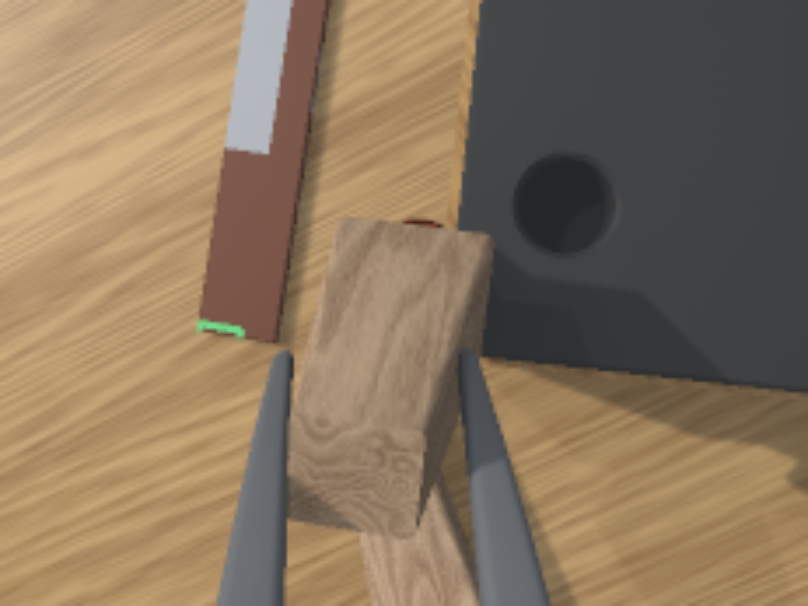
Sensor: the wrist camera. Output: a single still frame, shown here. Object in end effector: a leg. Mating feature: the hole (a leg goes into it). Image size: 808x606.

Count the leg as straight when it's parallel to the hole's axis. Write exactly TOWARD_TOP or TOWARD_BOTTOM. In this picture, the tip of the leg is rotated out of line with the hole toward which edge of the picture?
TOWARD_TOP

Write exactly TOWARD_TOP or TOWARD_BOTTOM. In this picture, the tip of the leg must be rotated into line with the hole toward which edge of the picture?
TOWARD_BOTTOM

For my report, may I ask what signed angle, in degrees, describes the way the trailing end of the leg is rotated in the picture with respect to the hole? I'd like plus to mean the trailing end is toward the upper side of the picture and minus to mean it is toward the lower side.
-26°

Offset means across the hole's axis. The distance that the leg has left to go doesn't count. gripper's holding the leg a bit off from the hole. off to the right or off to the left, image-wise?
to the left

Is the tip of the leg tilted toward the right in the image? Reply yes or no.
yes

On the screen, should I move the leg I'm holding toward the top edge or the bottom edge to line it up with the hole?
top
